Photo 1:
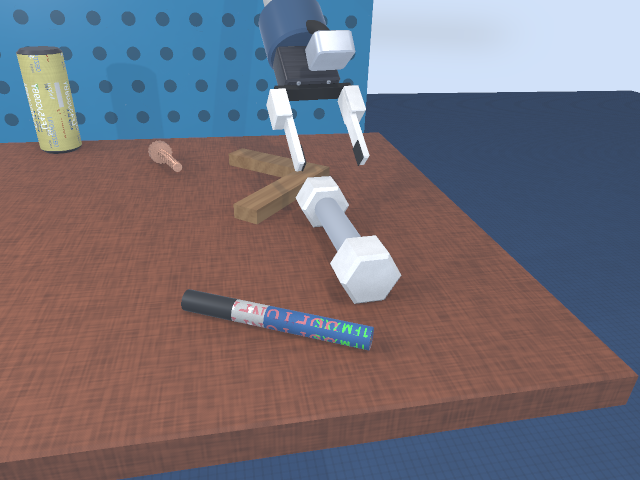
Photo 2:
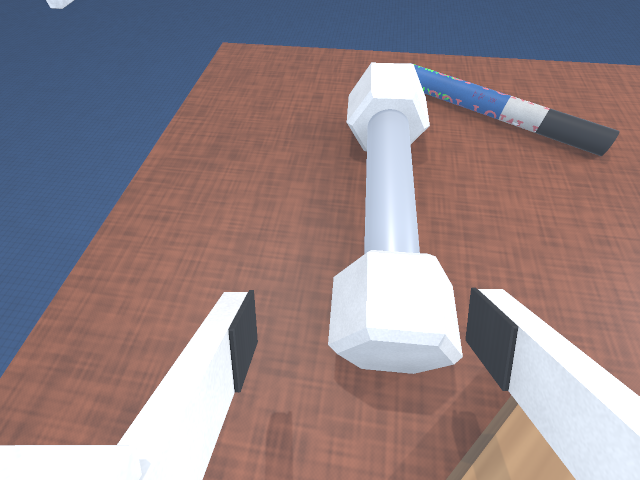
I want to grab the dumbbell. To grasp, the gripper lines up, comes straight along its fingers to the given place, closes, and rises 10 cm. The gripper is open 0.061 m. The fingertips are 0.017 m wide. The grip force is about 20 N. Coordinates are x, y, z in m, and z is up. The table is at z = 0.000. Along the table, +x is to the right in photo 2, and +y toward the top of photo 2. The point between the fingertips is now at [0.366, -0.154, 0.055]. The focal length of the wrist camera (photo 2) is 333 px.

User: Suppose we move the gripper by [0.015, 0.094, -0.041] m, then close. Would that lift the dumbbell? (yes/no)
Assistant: yes

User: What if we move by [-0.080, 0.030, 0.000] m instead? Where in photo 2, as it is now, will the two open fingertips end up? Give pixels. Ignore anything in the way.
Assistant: [34, 236] and [209, 234]

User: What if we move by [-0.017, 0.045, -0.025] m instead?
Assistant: [239, 238] and [381, 236]
